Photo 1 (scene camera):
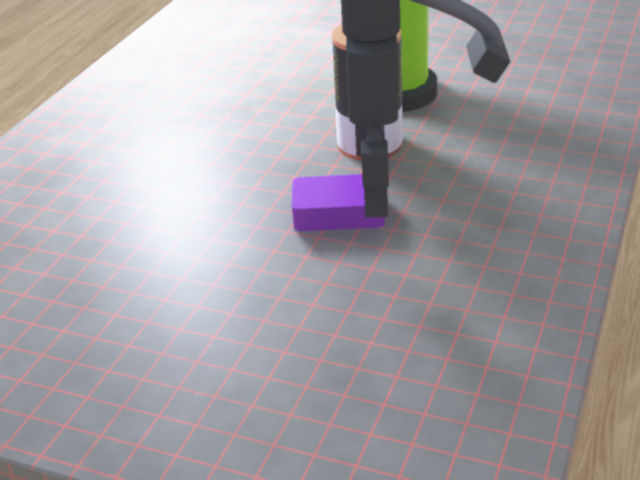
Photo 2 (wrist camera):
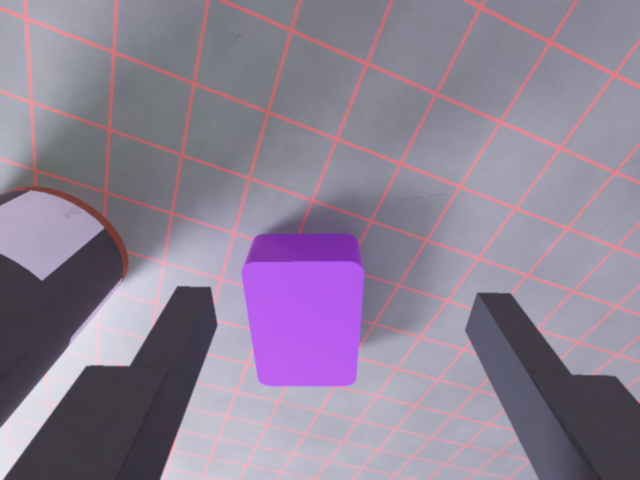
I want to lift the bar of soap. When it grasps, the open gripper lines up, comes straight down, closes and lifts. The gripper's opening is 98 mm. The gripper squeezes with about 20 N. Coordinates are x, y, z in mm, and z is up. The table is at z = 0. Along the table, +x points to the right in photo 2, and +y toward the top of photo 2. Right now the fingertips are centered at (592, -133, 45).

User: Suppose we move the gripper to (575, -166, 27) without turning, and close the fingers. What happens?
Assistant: The fingers miss it, and close on air.

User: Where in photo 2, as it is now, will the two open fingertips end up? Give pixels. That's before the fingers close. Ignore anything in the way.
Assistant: (202, 332) and (406, 336)
